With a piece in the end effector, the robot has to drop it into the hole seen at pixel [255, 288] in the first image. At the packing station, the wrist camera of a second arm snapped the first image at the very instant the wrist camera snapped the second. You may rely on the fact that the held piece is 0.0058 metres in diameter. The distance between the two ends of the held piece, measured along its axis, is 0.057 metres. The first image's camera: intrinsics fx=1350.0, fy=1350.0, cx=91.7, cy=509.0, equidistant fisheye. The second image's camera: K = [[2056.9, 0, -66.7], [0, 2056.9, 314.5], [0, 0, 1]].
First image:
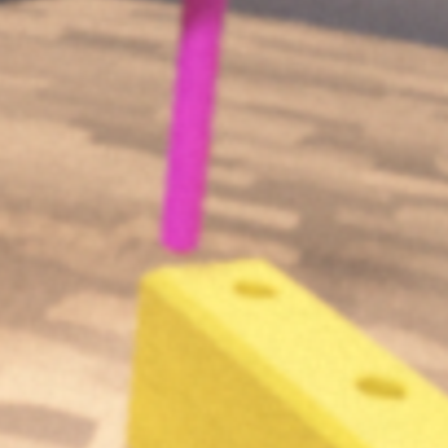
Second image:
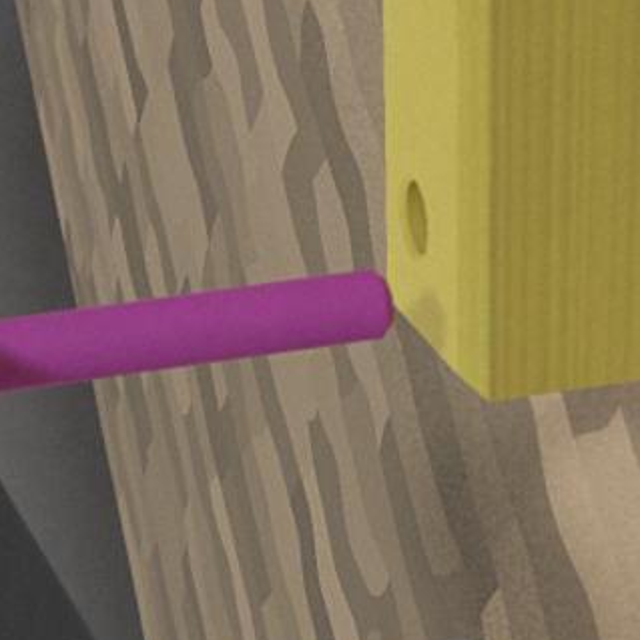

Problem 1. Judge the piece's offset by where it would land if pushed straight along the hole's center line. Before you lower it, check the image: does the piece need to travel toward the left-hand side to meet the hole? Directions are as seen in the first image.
No
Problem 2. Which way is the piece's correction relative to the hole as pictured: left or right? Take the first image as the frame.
Right
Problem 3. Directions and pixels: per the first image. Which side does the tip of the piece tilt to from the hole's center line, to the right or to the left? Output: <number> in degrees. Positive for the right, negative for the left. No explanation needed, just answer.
0
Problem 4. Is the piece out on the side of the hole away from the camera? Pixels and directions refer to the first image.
No
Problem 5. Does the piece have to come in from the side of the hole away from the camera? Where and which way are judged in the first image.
No
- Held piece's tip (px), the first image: (179, 248)
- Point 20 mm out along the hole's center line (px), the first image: (272, 158)
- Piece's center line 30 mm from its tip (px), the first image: (200, 41)
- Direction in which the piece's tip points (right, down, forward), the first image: [-0.07, 0.85, 0.53]
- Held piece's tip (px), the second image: (386, 302)
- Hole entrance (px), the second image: (412, 218)
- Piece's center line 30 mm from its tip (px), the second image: (20, 353)
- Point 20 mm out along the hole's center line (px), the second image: (185, 249)
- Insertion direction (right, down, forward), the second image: [0.99, -0.14, 0.08]
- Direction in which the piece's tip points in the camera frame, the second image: [0.99, -0.14, 0.08]
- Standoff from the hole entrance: 6.4 mm
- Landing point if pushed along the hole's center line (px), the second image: (463, 291)
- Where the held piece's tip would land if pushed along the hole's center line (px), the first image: (174, 290)
